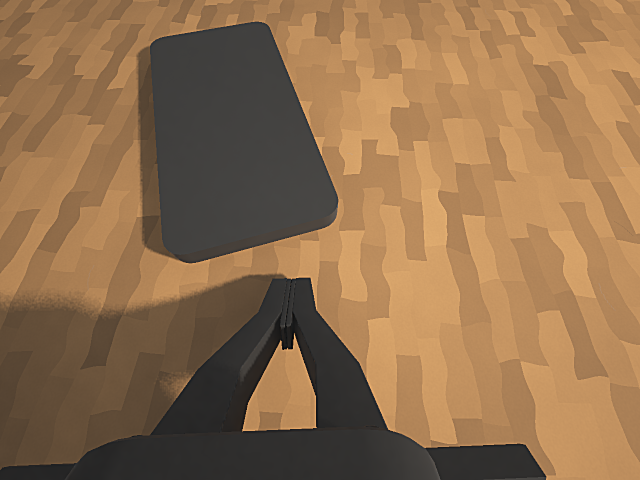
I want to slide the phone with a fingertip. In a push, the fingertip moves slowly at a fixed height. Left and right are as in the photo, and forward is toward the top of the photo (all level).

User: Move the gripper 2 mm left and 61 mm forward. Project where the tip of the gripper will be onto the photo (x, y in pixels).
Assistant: (293, 167)

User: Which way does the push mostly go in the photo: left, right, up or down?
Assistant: up

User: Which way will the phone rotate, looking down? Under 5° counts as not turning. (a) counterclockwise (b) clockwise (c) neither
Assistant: a

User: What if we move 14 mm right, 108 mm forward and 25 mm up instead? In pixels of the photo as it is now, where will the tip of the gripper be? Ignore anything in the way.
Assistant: (327, 56)

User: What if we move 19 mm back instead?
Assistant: (290, 339)
